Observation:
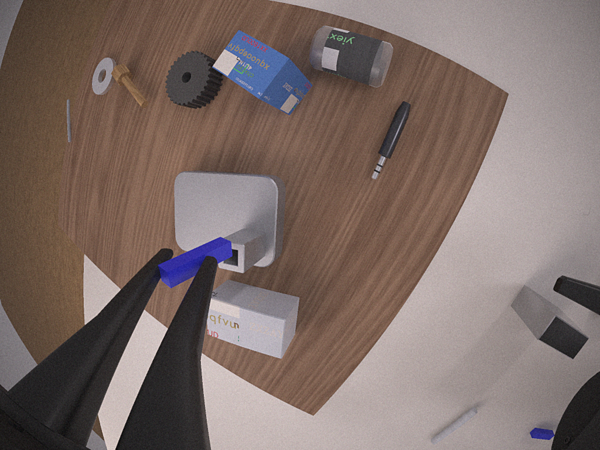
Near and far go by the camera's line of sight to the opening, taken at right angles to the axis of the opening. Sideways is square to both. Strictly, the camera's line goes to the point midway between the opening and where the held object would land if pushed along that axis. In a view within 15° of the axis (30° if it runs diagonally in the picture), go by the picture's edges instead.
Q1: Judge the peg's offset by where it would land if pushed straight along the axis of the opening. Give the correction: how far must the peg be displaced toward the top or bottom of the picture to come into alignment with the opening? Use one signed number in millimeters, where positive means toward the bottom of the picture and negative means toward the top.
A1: +5.4 mm
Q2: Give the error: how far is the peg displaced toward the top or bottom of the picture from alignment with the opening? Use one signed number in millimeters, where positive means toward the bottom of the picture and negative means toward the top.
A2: -5.4 mm
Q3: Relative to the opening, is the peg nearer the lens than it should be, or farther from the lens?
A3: Nearer
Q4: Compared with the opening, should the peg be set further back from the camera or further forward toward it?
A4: Further back
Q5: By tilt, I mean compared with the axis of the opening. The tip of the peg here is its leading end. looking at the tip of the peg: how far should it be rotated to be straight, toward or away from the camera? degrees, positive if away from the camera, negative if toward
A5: +21°
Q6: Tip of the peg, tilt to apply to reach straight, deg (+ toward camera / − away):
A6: -21°
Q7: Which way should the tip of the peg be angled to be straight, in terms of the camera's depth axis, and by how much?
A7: Away from the camera, 21°
